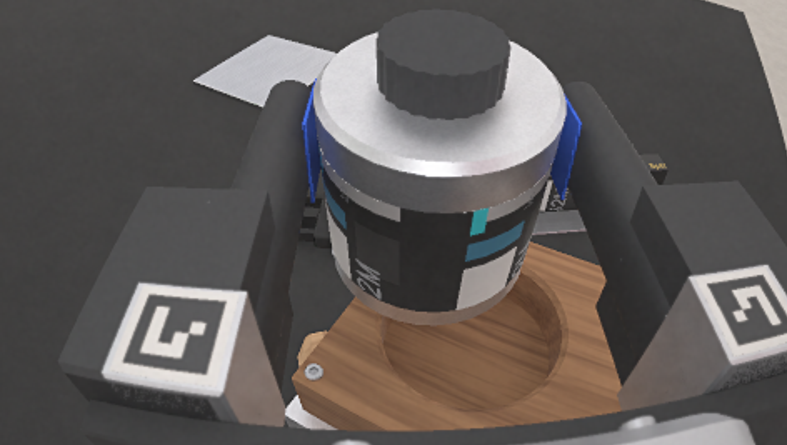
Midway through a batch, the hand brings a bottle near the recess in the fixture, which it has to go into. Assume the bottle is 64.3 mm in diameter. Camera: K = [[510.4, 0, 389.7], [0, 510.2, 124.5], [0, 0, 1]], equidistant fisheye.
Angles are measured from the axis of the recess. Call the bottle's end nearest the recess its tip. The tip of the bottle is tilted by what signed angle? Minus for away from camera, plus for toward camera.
-4°
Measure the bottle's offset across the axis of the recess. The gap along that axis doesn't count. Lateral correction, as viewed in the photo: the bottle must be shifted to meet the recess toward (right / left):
Right
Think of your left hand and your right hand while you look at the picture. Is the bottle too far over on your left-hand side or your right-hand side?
It's too far over on the left-hand side.
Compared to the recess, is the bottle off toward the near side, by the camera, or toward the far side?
Toward the far side, 12.8 mm.
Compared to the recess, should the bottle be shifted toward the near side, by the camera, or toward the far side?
Toward the near side, 12.8 mm.
